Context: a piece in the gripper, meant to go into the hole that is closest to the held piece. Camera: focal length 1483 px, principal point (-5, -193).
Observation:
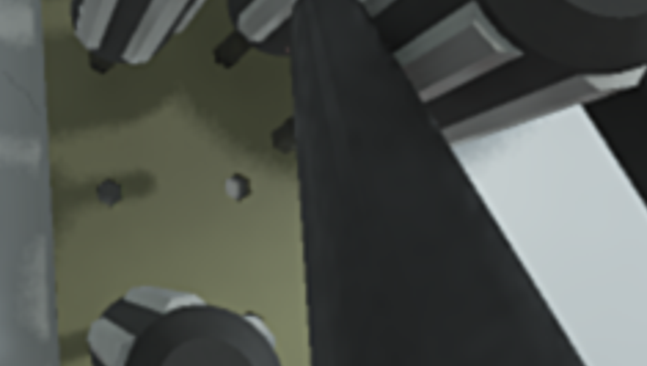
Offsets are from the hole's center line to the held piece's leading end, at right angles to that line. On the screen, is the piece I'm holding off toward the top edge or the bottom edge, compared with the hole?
top
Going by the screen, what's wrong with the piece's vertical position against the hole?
It's high
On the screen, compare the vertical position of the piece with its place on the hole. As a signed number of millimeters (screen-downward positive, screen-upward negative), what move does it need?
+4.4 mm
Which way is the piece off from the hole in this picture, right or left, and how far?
Left, 0.9 mm
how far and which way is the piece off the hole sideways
0.9 mm left
